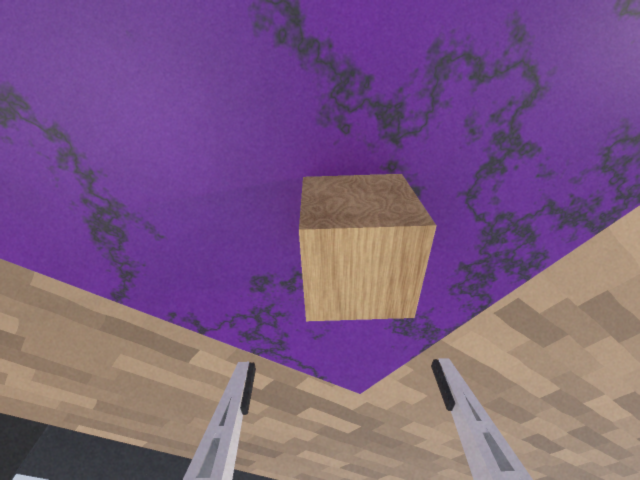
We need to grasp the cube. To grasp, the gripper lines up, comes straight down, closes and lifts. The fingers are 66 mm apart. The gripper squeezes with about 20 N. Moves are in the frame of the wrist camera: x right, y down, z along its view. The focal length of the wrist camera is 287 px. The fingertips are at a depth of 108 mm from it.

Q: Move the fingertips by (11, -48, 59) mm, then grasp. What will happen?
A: It's held firmly, and lifts cleanly.

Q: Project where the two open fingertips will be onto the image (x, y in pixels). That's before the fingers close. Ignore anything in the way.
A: (296, 237) and (410, 236)

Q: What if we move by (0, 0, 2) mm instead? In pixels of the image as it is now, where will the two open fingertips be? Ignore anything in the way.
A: (256, 363) and (429, 360)

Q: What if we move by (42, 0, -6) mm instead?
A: (371, 372) and (556, 368)

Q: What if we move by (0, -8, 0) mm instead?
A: (255, 344) and (431, 341)

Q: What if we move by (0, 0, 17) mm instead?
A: (265, 347) and (416, 345)
